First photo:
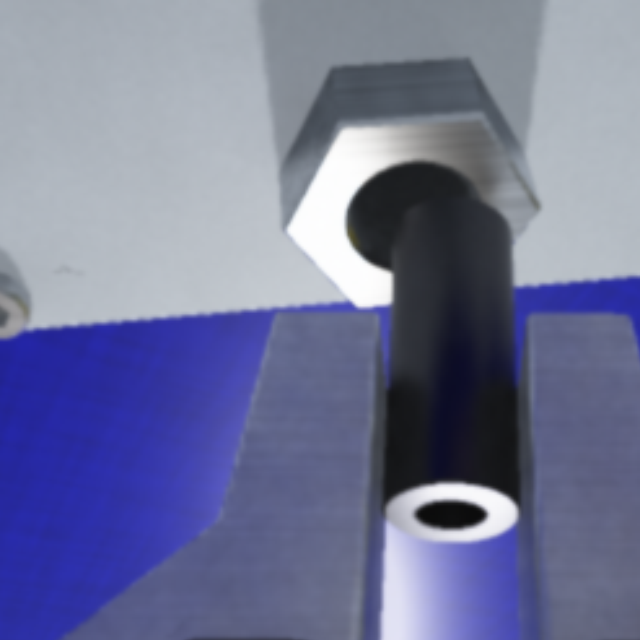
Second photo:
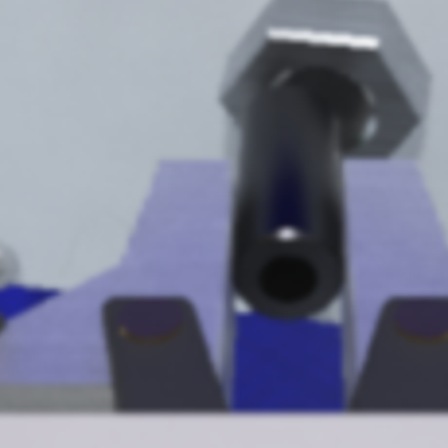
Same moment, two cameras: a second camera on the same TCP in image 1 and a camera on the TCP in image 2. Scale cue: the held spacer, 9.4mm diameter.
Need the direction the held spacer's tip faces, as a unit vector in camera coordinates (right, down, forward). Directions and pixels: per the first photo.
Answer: [0.01, -0.89, 0.46]
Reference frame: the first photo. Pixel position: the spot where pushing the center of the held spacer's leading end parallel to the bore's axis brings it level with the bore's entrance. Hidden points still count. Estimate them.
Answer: [448, 218]
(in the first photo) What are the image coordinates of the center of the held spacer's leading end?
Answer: [453, 239]
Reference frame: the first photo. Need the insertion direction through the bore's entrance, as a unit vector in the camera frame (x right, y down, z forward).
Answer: [-0.14, -0.81, 0.57]
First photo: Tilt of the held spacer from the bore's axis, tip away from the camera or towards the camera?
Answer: Towards
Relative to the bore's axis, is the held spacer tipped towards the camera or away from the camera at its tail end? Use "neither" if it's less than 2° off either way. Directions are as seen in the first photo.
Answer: Away
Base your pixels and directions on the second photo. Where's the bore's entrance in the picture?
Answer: [320, 111]
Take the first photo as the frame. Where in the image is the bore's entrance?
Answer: [414, 221]
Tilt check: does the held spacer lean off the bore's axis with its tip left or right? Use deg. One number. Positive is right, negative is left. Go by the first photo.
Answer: 9
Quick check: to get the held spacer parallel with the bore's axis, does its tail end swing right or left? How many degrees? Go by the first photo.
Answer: Right, 9°
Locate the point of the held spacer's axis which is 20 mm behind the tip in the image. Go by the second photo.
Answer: [288, 250]
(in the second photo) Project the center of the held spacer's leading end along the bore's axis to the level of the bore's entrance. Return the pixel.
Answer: [292, 109]
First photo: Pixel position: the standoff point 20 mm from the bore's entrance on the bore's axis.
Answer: [448, 413]
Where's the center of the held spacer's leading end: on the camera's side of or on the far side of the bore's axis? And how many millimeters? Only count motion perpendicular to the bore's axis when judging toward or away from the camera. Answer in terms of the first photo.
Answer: Far side, 0.4 mm
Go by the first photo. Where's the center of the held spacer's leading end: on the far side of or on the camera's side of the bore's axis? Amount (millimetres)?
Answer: Far side, 0.4 mm
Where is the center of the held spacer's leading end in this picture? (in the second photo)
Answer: [288, 126]
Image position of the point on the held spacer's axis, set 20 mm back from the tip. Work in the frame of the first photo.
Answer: [451, 463]
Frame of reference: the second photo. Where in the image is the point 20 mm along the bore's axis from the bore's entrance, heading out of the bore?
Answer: [290, 255]
